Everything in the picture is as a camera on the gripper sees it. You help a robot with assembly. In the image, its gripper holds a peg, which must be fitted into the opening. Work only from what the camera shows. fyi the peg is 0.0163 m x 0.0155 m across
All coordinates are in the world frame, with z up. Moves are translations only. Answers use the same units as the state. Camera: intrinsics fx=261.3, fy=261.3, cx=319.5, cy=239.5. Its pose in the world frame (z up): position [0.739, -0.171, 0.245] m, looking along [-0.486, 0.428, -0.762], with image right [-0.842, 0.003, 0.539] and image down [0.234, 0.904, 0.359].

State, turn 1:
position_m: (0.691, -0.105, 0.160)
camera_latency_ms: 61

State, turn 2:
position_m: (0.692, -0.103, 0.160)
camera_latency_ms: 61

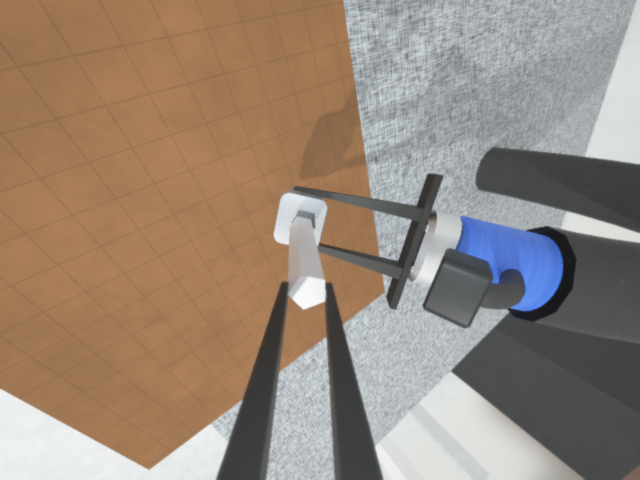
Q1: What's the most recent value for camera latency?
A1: 61 ms
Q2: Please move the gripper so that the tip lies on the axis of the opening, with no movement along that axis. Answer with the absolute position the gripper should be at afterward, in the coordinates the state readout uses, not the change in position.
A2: (0.690, -0.104, 0.161)
